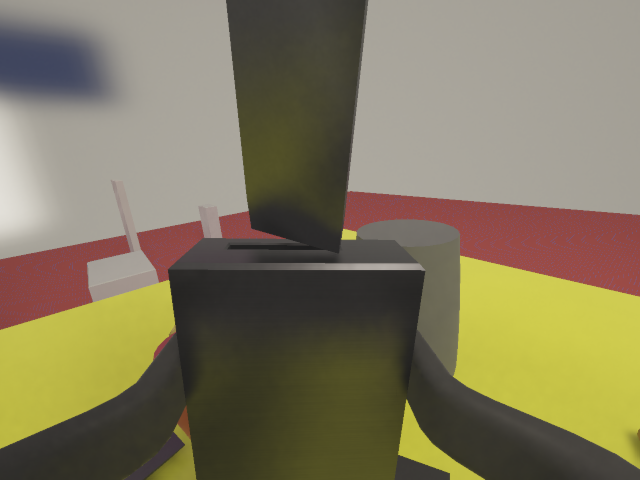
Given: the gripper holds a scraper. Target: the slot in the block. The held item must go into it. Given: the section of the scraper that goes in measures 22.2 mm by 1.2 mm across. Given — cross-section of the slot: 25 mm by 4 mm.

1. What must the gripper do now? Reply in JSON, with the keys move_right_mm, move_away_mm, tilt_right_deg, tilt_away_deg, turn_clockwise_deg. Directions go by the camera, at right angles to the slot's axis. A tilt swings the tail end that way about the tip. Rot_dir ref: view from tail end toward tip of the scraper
{"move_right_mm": -2.0, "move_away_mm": 0.3, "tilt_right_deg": 1, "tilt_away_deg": 17, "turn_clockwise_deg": -26}
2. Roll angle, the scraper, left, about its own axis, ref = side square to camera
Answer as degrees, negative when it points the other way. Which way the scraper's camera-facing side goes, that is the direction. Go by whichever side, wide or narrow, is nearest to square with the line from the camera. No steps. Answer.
28
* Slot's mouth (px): (284, 246)
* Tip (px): (293, 239)
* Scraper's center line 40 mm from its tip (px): (292, 14)
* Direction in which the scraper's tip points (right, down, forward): [-0.05, 0.83, 0.55]
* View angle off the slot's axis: 71°
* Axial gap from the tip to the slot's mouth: 1.6 mm
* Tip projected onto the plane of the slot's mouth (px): (293, 246)
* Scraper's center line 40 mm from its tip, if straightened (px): (293, 32)
